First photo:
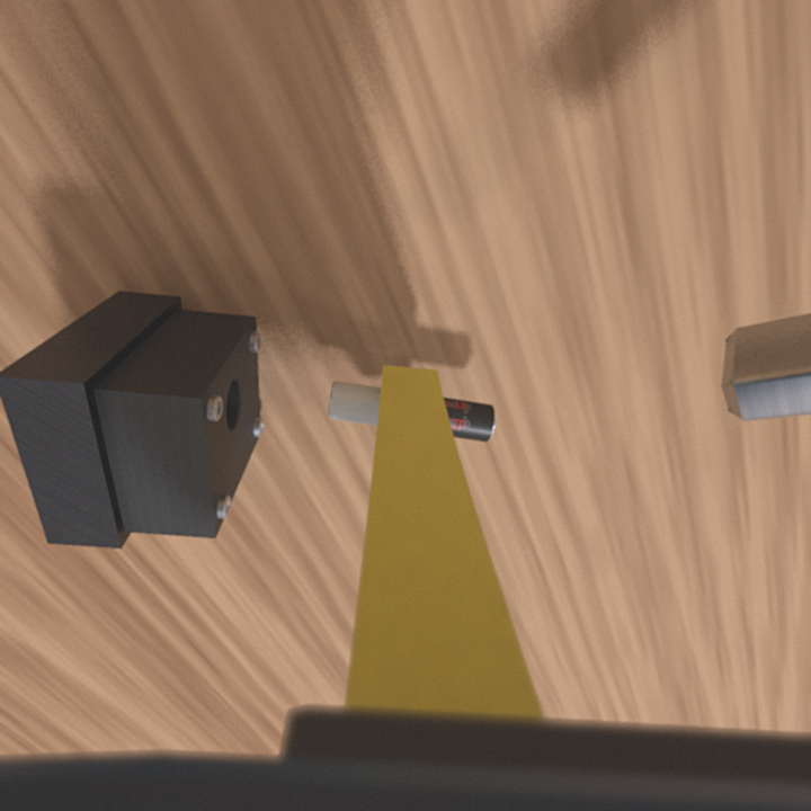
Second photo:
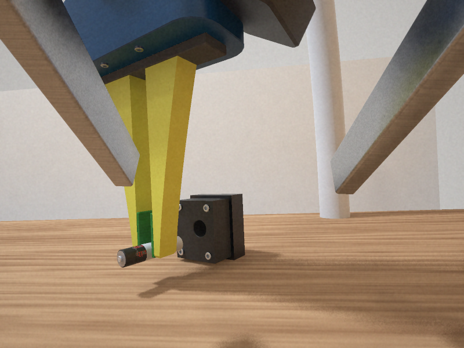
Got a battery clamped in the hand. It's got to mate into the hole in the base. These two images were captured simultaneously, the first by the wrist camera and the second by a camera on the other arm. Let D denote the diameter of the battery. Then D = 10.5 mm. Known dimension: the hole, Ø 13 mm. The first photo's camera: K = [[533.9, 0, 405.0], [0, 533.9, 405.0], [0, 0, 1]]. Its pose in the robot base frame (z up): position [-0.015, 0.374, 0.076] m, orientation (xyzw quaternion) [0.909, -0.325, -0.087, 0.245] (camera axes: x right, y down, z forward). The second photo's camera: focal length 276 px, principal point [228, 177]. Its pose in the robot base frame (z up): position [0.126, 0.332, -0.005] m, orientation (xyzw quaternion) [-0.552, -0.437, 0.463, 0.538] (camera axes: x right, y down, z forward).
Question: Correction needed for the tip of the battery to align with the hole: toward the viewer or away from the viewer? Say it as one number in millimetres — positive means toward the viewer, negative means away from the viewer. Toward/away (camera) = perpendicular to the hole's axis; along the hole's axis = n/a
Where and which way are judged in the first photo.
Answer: +5.2
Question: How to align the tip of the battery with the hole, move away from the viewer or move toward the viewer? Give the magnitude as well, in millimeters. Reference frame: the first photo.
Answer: 5.2 mm toward
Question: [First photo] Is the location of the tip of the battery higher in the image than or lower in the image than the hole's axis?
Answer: Higher
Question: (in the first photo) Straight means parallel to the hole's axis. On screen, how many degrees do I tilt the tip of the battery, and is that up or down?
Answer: 4°, down
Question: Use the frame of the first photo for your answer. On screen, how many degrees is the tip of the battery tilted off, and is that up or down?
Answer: 4°, up
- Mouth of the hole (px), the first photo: [234, 404]
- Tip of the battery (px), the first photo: [330, 399]
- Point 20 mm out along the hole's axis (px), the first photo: [312, 411]
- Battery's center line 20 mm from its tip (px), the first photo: [404, 410]
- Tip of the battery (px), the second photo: [178, 243]
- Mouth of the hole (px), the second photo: [199, 228]
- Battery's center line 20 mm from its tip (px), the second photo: [155, 249]
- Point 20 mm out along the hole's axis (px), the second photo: [181, 233]
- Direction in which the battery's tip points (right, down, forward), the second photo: [0.62, -0.02, 0.78]
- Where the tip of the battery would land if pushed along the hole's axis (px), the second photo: [200, 236]
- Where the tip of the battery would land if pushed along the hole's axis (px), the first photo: [240, 391]
